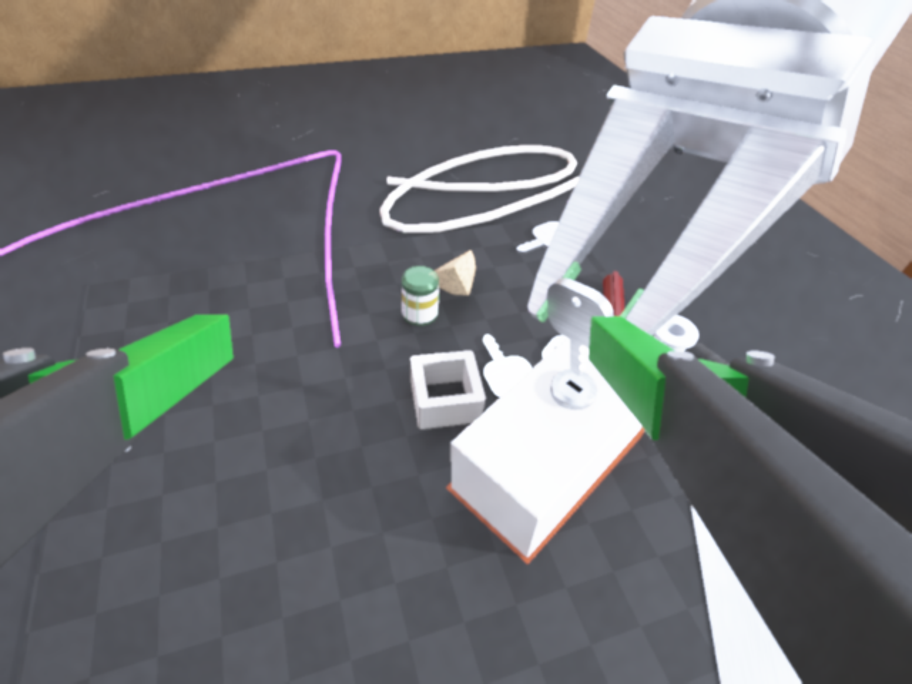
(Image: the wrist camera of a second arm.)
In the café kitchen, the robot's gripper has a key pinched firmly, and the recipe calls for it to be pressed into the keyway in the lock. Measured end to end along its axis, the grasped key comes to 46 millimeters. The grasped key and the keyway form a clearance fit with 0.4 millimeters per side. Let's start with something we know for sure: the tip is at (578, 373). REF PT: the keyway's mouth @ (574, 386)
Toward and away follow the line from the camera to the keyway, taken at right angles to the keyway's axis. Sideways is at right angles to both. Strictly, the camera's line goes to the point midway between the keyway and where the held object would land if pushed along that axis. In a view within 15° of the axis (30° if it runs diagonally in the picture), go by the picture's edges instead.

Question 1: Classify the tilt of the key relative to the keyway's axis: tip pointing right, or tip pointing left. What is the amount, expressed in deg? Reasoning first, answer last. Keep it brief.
Tip at (578, 373)
30 mm back along its center line: (578, 320)
If it were straight, that would be at (592, 325)
The difference has a component of 14.8 px left
At about 2.82 px/mm, that's 14.8 / 2.82 = 5.2 mm
Its rear end leans asin(5.2 / 30) = 10° that way, so its tip points right
Answer: Right, 10°

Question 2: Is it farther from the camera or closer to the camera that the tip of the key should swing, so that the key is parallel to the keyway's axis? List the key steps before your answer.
If it were straight, the key would be seen about 38° from end-on
It's seen about 40° from end-on
Its rear end leans 40 - 38 = 2° farther from the camera, so its tip points closer to the camera
Answer: Farther

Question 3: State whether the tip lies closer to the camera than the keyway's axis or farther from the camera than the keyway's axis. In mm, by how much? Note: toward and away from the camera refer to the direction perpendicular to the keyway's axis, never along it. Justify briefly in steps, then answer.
Tip at (578, 373), keyway at (574, 386)
Gap along the axis ≈ 9.2 mm
Pushed straight in, it lands at (574, 386)
Its miss has a component of 0.2 px closer to the camera
Scale that way ≈ 1.93 px/mm
Offset = 0.2 / 1.93 = 0.1 mm
Answer: Closer, 0.1 mm

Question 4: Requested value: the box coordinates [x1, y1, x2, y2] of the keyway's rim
[564, 378, 584, 394]

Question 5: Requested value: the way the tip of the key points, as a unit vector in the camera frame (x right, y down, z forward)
[0.15, 0.69, 0.71]
